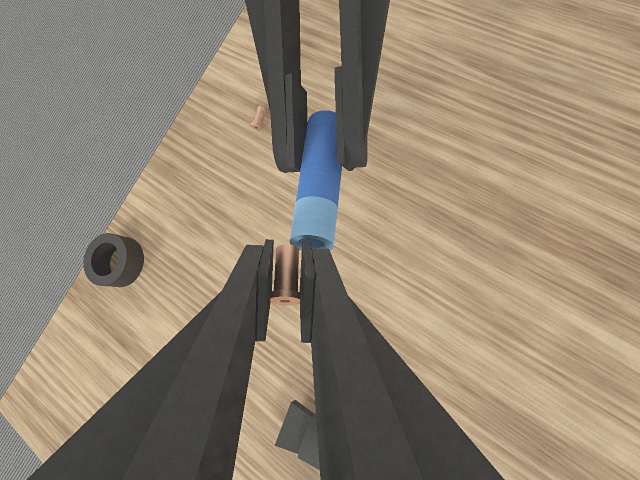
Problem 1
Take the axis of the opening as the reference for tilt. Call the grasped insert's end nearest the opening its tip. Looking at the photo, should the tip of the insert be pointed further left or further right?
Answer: It should be pointed further right.

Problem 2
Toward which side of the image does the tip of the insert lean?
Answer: Left

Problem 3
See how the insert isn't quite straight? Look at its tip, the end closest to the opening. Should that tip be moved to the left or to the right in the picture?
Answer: Right

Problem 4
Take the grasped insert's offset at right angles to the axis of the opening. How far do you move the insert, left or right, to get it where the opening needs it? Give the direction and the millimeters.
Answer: 7 mm right
